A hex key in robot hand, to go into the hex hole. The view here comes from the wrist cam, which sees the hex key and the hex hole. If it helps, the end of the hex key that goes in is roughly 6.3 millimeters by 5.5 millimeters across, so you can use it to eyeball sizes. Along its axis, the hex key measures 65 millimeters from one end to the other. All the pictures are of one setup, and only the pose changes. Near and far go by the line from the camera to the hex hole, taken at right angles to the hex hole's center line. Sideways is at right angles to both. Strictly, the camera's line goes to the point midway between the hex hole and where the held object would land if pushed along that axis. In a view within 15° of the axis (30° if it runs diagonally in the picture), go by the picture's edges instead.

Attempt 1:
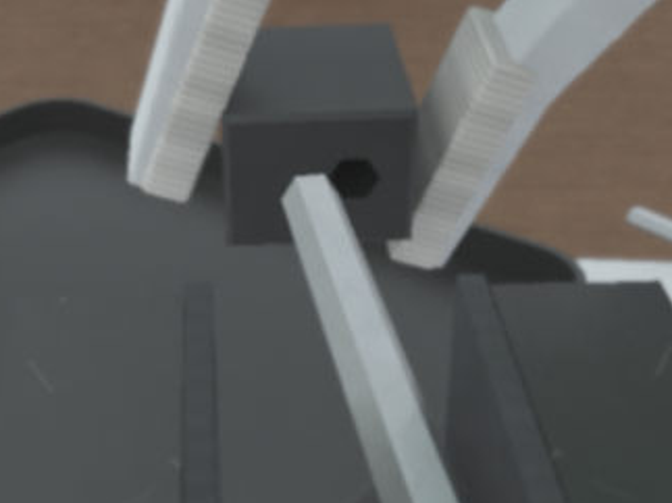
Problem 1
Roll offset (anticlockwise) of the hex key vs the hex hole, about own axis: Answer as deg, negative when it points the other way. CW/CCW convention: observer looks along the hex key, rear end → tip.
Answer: 0
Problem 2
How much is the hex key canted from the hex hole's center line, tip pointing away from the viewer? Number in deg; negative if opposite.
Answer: +2
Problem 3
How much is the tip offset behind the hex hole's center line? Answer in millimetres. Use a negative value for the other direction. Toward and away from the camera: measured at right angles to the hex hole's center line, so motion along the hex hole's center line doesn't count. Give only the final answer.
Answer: -10
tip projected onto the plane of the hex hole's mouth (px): (297, 118)

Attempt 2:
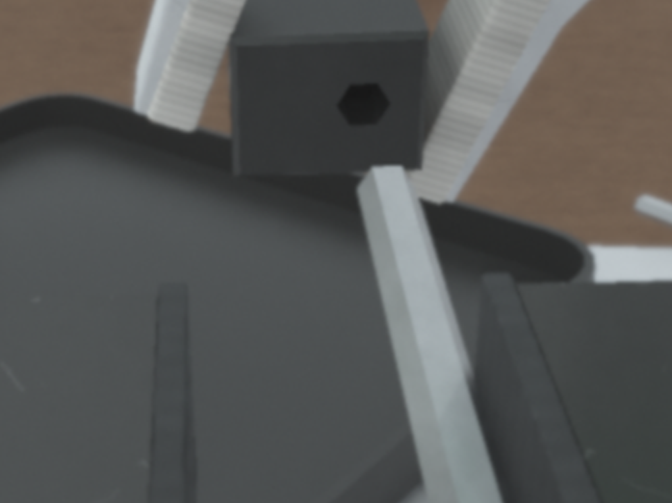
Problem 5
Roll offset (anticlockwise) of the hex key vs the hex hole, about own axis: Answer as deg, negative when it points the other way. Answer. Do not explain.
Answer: 0
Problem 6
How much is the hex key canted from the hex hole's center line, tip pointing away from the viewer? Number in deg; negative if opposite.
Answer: 0
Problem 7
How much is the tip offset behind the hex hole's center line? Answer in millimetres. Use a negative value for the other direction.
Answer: 0
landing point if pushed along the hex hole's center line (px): (363, 104)

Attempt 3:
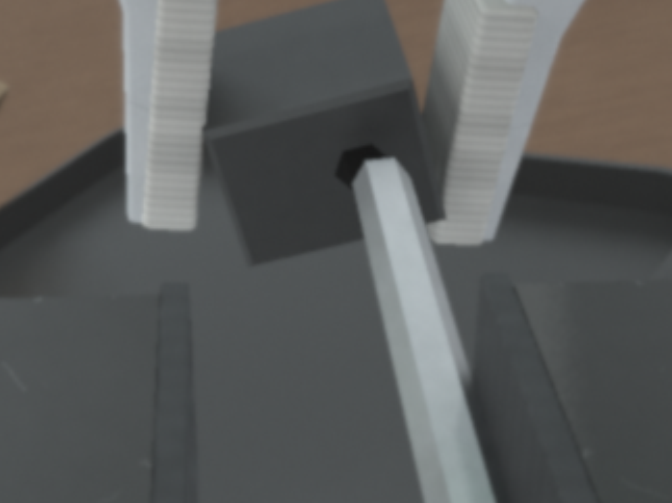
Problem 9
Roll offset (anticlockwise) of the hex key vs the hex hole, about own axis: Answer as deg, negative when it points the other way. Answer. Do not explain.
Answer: -9
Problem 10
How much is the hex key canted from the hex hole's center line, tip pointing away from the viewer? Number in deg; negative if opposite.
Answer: 0
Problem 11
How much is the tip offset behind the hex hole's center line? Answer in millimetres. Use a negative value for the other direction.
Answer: -1
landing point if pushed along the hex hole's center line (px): (374, 154)

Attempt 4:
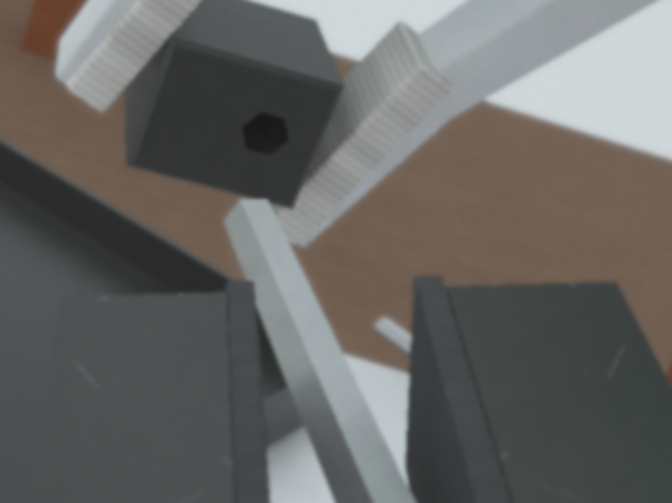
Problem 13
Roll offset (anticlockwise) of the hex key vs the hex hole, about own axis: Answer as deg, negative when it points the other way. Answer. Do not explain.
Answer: +12
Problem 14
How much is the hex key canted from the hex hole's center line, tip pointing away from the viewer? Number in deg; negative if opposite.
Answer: +3
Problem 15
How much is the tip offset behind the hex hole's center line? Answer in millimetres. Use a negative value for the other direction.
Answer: -4
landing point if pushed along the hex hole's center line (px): (228, 111)

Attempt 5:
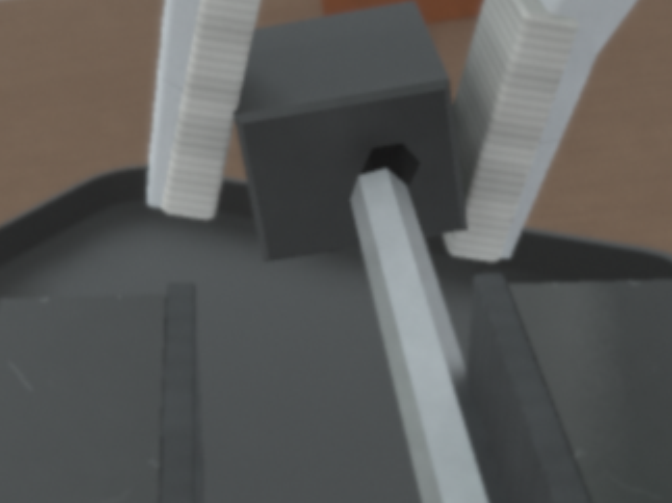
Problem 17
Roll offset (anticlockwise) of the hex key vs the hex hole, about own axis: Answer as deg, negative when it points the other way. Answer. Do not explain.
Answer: +6
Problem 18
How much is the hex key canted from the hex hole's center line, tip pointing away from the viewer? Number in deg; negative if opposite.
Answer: -1
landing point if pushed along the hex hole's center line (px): (372, 171)

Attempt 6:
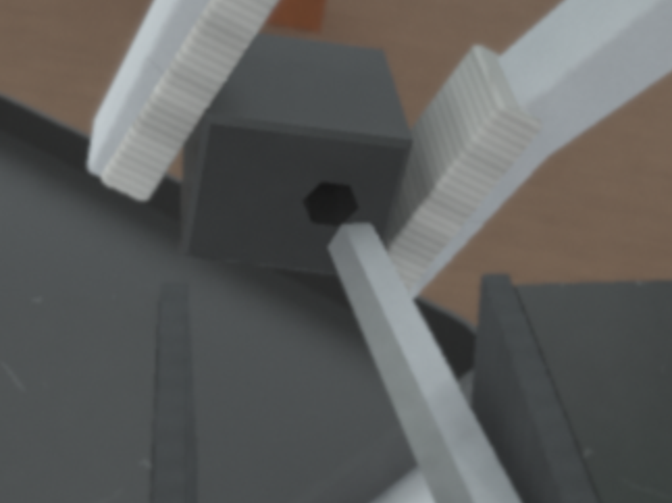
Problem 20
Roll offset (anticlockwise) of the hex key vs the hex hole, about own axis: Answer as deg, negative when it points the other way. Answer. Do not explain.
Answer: +8
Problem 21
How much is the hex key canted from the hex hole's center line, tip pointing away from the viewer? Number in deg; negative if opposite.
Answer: +13
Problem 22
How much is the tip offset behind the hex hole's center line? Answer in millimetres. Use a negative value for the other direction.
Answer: +1
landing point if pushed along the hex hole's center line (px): (347, 209)

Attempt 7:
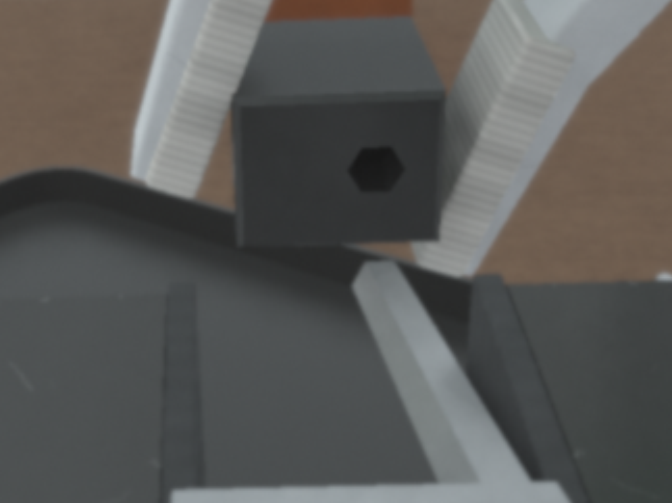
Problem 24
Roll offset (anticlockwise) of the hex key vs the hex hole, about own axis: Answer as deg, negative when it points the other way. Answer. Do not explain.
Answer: 0
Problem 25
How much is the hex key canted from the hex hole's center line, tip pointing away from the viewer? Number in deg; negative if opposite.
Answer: +17
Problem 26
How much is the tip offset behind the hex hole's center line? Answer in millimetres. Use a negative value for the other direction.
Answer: +10
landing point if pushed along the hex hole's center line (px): (369, 244)

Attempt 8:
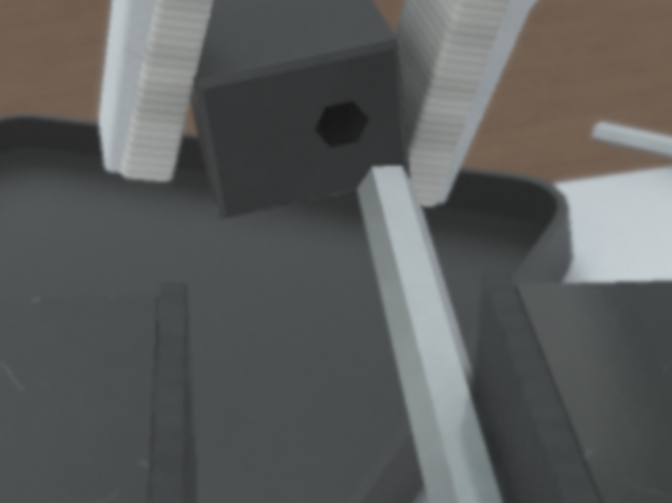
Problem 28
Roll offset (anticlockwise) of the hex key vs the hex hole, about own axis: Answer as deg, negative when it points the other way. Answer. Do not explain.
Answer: -7
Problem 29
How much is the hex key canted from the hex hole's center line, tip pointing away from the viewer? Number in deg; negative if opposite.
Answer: +4
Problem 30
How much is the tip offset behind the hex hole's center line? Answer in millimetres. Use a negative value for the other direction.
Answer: +1
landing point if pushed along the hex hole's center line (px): (355, 127)
